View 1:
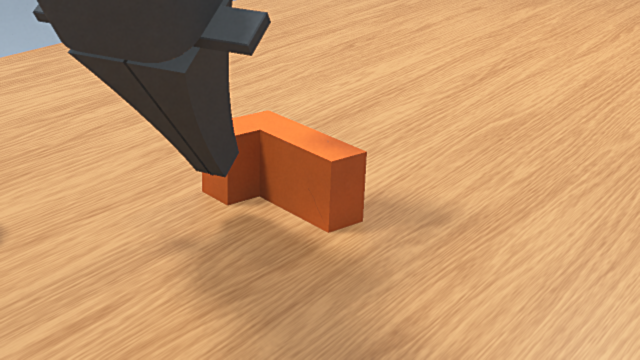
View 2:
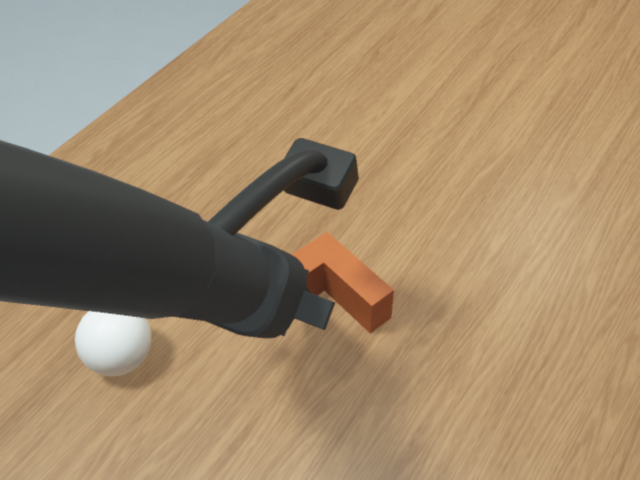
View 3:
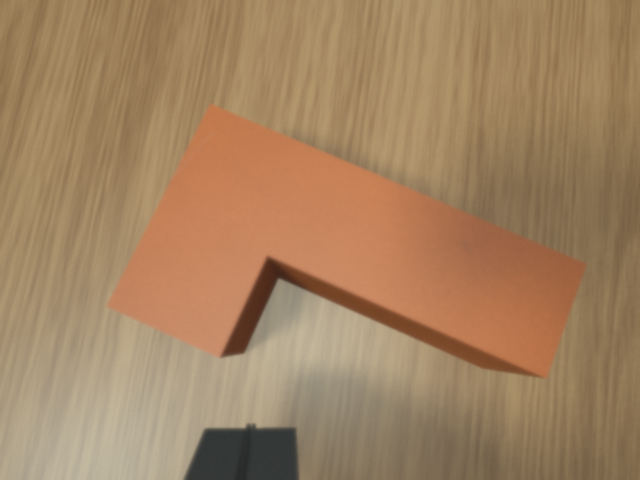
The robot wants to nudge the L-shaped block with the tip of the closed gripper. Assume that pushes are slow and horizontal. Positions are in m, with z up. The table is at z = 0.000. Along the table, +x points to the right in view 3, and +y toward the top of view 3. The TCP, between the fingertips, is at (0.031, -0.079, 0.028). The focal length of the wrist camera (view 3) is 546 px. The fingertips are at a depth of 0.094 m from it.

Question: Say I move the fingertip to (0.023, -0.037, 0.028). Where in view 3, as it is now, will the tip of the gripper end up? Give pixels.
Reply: (215, 217)

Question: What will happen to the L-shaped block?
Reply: It slides, and turns clockwise by about 40° (seen from above).
